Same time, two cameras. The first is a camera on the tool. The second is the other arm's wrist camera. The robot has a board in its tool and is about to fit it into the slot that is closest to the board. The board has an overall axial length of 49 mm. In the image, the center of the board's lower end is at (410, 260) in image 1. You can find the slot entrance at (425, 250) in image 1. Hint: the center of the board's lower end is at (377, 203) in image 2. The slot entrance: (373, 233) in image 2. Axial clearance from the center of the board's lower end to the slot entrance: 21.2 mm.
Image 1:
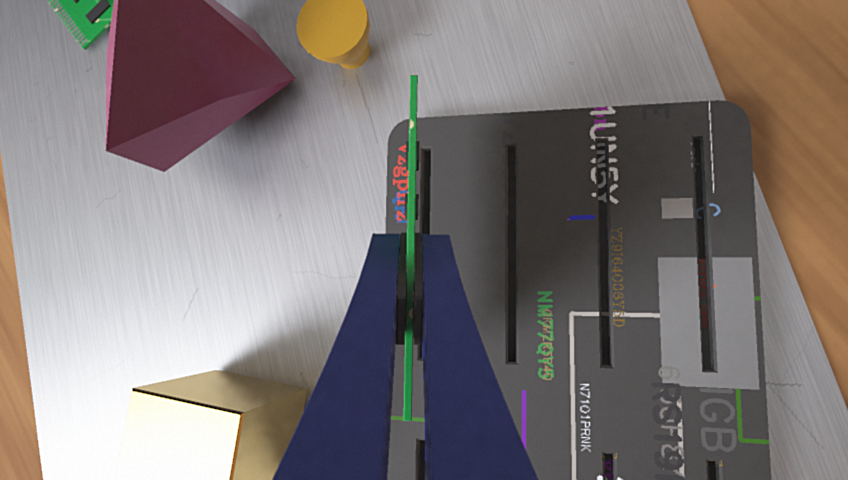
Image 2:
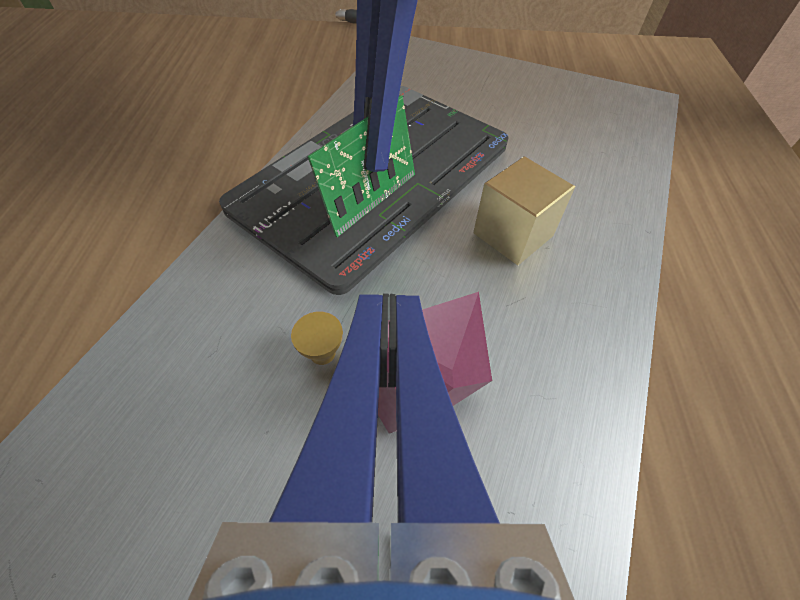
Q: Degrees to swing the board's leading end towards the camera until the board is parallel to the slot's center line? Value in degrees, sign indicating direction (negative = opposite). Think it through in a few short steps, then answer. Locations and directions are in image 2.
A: Leading end at (377, 203)
30 mm back along its center line: (366, 158)
If it were straight, that would be at (376, 162)
The difference has a component of 5.6 px farther from the camera
At about 1.18 px/mm, that's 5.6 / 1.18 = 4.7 mm
Its rear end leans asin(4.7 / 30) = 9° that way, so its leading end points closer to the camera
Final answer: -9
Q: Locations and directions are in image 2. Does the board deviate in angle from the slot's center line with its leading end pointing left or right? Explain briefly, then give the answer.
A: Leading end at (377, 203)
30 mm back along its center line: (366, 158)
If it were straight, that would be at (376, 162)
The difference has a component of 9.4 px left
At about 1.85 px/mm, that's 9.4 / 1.85 = 5.1 mm
Its rear end leans asin(5.1 / 30) = 10° that way, so its leading end points right
Final answer: right
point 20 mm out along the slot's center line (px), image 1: (411, 244)
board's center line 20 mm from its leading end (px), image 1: (410, 254)
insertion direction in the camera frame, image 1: [0.20, 0.12, 0.97]
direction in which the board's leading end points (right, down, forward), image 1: [-0.03, 0.12, 0.99]
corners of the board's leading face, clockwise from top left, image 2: (337, 235), (411, 175), (413, 175), (339, 236)
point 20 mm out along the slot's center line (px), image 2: (372, 209)
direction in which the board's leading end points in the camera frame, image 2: [0.16, 0.67, 0.72]
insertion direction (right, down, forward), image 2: [-0.01, 0.57, 0.82]
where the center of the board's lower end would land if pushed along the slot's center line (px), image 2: (378, 228)
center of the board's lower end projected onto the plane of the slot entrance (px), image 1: (425, 264)
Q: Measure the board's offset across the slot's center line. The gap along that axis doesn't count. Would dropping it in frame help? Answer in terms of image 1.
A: No
